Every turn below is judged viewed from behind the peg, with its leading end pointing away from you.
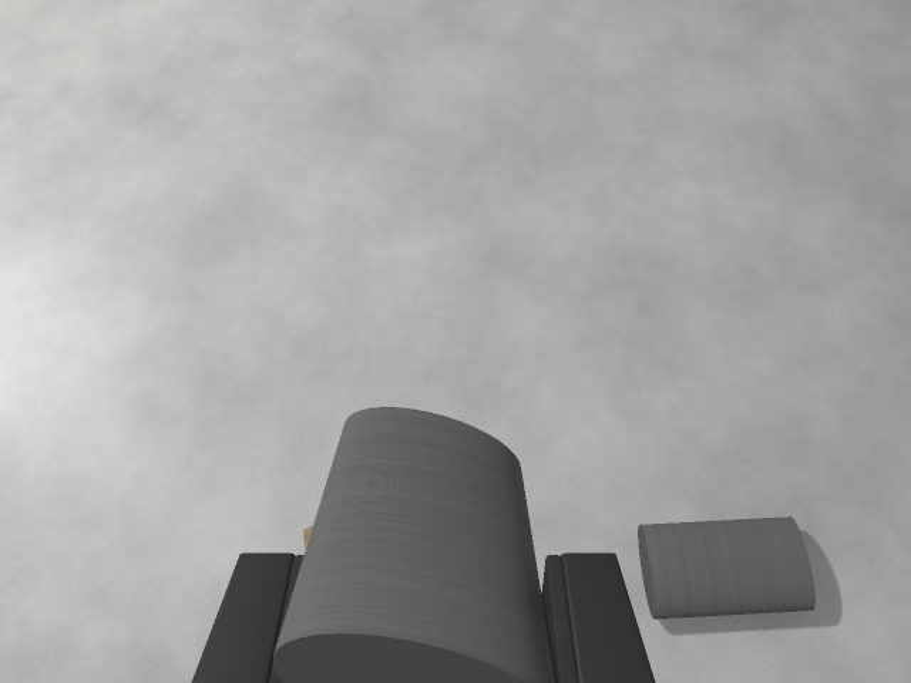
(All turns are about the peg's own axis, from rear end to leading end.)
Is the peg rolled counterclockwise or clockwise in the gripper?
Clockwise

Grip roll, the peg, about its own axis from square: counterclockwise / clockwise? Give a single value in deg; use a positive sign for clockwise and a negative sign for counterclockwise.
18
